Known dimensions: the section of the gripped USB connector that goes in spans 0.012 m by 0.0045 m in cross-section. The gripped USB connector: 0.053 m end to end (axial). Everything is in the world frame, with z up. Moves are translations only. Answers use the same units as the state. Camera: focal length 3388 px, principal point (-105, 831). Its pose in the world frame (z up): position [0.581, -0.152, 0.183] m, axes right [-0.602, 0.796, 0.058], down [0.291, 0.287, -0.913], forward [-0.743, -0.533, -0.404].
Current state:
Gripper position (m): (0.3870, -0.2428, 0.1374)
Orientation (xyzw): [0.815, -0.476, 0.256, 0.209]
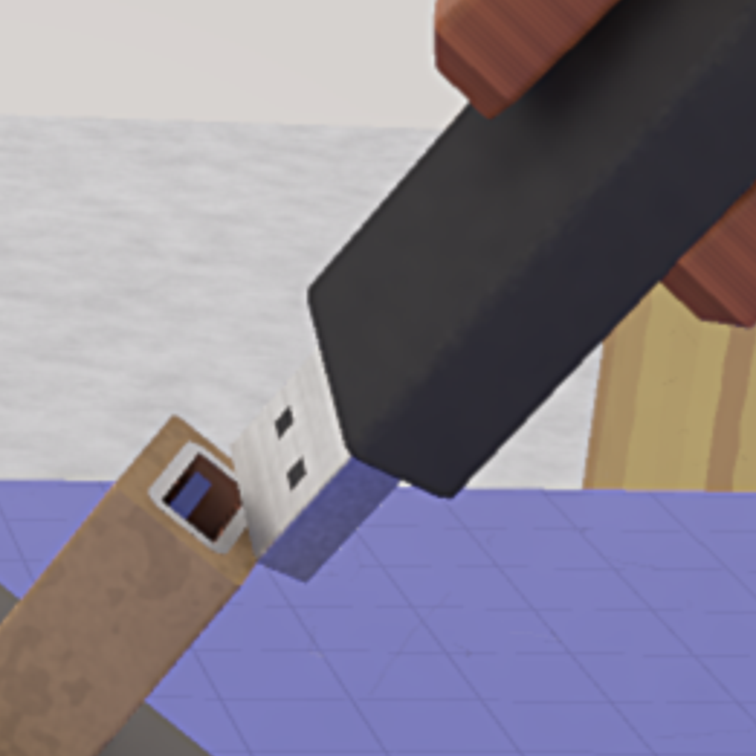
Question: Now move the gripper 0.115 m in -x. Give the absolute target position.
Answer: (0.2720, -0.2428, 0.1374)

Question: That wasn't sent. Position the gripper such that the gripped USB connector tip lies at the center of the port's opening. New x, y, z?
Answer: (0.3885, -0.2468, 0.1381)
